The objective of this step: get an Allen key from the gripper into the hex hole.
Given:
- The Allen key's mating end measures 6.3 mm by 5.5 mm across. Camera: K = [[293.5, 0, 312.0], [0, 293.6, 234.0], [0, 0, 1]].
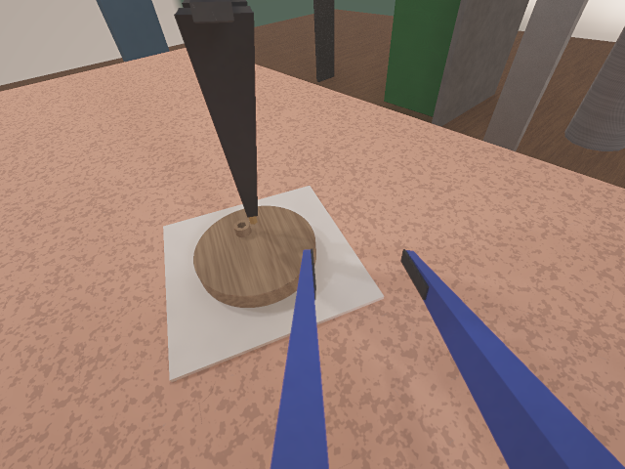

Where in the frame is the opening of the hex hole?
[241, 225]

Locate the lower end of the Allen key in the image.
[253, 222]

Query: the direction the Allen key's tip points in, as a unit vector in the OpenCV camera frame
[0.06, 0.70, 0.71]

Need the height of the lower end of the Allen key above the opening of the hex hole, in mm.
1.0 mm

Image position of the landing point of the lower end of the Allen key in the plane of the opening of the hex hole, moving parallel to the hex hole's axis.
[253, 223]

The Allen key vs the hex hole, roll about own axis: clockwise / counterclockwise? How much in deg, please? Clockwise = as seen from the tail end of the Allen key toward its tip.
Hard to tell from this view: probably between 23° clockwise and 20° counterclockwise. I'd look again from closer, or from another side.

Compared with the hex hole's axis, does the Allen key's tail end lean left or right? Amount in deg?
Unclear from this view: probably between 12° left and 24° right. A closer look or another angle would help.

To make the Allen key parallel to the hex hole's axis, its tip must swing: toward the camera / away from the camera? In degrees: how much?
Hard to tell from this view: probably between 19° toward and 19° away. I'd look again from closer, or from another side.
